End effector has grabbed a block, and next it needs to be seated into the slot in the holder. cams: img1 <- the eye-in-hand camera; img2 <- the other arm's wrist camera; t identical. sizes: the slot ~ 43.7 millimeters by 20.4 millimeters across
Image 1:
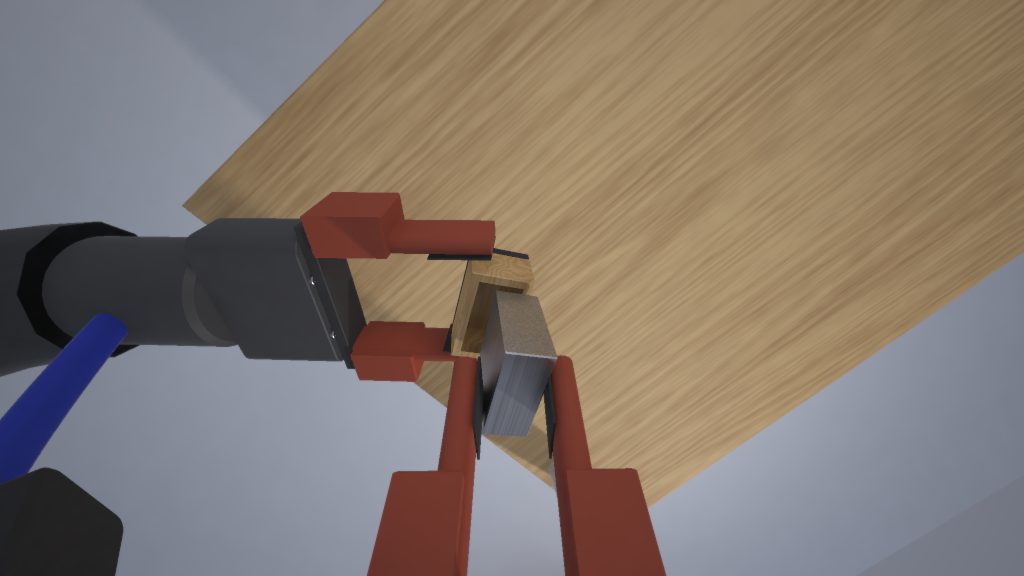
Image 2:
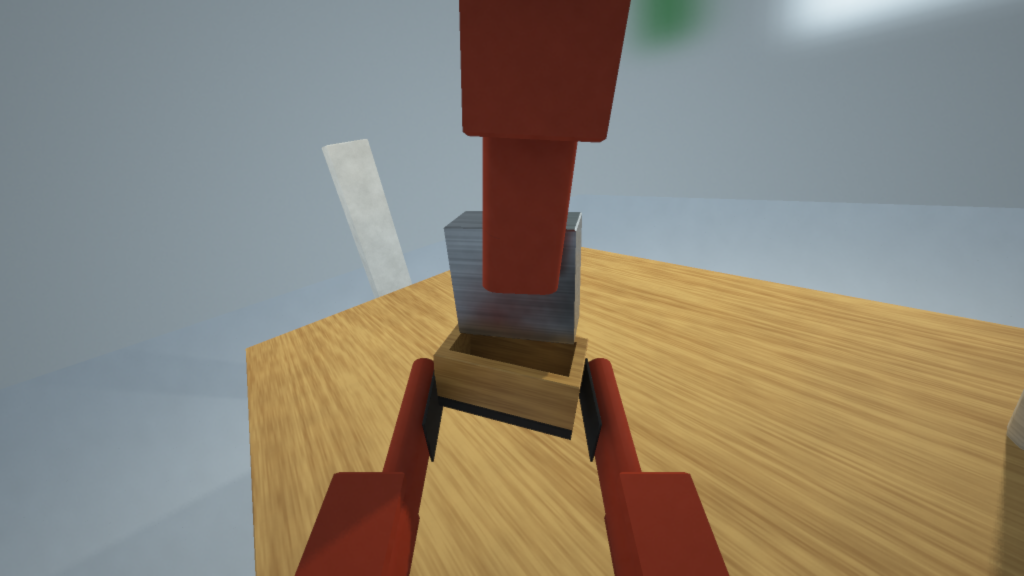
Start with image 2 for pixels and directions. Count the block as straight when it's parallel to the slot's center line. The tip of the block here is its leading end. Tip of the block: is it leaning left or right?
Right.
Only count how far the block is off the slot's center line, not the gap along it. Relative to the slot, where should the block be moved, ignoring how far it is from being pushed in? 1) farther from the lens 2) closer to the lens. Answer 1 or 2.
2
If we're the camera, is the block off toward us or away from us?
away from us
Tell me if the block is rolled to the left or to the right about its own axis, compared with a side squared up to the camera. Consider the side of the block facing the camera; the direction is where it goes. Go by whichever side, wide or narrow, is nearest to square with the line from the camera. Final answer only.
left
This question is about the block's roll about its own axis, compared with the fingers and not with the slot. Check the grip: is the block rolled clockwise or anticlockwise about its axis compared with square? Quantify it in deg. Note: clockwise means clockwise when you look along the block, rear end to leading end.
clockwise, 14°
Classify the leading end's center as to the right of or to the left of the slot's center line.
right
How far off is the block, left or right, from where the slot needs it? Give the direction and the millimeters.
1.8 mm right
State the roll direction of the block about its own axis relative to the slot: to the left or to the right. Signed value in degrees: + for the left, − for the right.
-1
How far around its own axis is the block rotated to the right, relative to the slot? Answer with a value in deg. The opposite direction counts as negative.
+1
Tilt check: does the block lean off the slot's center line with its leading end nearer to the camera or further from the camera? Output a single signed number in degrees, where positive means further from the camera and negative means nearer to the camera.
-1
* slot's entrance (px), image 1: (490, 321)
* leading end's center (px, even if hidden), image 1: (506, 331)
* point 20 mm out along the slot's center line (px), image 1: (492, 352)
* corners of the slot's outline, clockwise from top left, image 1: (479, 281), (523, 289), (499, 355), (460, 351)
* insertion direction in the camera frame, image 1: [-0.09, -0.60, 0.80]
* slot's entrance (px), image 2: (514, 346)
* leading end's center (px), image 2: (520, 324)
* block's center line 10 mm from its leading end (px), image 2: (519, 302)
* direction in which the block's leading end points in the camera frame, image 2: [0.06, 0.89, 0.46]
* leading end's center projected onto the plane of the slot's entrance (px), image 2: (520, 335)
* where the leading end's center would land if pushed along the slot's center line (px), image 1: (505, 324)
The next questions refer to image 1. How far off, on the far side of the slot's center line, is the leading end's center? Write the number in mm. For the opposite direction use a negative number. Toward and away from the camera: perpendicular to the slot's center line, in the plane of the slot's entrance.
+2.4
